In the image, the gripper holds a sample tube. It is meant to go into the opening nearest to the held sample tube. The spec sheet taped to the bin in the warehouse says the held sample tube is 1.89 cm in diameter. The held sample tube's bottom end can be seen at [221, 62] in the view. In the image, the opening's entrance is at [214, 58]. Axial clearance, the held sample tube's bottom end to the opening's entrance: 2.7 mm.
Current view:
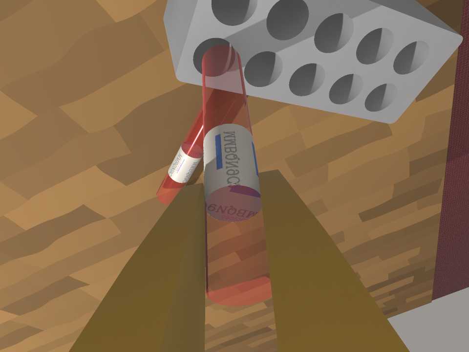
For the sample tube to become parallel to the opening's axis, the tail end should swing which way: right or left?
Right
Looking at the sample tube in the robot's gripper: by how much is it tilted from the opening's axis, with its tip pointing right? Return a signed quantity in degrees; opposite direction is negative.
8
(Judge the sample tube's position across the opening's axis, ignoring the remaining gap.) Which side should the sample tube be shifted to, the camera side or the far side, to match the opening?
The camera side, 1.8 mm.
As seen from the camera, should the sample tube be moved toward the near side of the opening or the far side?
near
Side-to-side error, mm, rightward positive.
2.6 mm
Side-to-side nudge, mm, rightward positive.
-2.6 mm
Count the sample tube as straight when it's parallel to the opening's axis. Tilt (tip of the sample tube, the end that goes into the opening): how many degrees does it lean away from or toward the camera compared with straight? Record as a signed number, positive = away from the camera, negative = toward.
4°
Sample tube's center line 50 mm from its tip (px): [227, 127]
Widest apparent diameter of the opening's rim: 43 px
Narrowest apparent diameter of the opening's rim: 38 px
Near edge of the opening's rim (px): [207, 39]
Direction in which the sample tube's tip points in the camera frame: [-0.07, -0.73, 0.68]
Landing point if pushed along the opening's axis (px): [220, 59]
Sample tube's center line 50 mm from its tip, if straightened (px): [246, 128]
